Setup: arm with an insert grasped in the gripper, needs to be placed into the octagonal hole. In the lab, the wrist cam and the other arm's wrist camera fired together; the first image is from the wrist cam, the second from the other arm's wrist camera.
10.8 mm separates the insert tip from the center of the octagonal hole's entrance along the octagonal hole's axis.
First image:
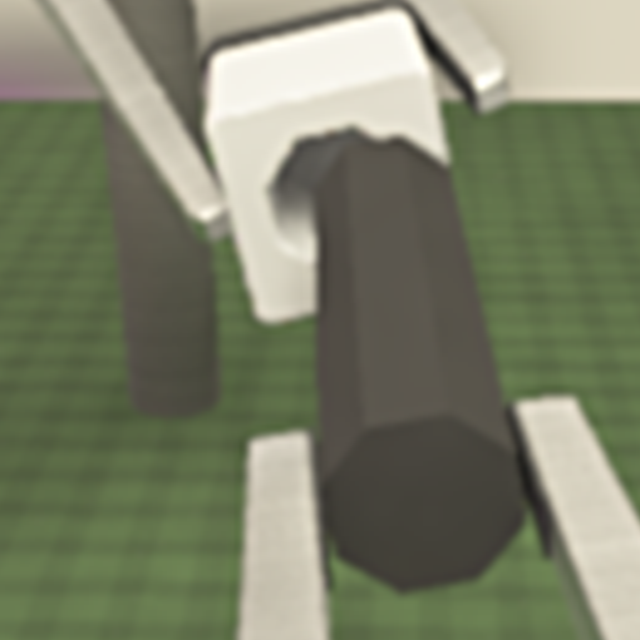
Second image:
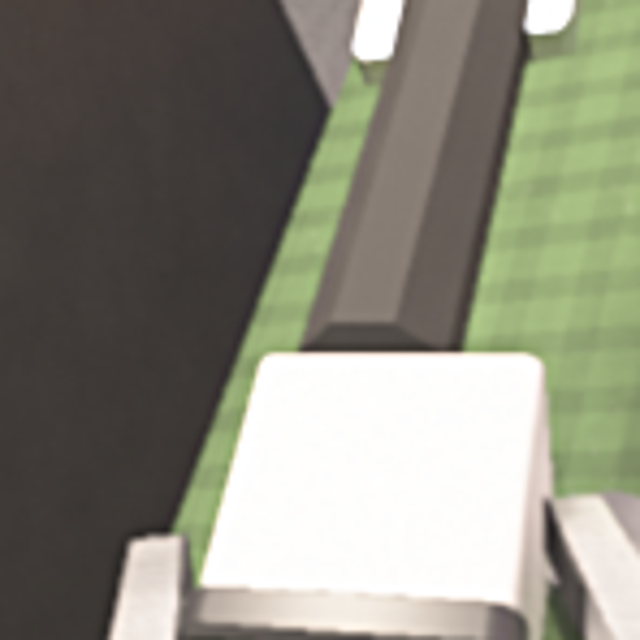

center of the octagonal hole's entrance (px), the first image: [340, 200]
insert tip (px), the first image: [386, 204]
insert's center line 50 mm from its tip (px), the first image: [404, 353]
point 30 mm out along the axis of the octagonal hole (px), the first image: [352, 274]
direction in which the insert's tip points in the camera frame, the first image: [-0.02, -0.54, 0.84]
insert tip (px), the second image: [374, 376]
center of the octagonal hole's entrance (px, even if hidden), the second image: [414, 446]
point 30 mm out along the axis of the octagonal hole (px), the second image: [443, 285]
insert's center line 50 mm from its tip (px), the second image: [437, 141]
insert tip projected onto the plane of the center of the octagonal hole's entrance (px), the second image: [362, 436]
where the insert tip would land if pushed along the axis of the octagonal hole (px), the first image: [380, 180]
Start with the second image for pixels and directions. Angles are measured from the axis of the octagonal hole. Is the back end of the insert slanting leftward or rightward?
It slants rightward.
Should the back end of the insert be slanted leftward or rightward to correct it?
It should be slanted leftward.
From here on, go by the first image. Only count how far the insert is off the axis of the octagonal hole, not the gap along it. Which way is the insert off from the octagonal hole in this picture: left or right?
right
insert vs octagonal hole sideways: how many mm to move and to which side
7 mm, left
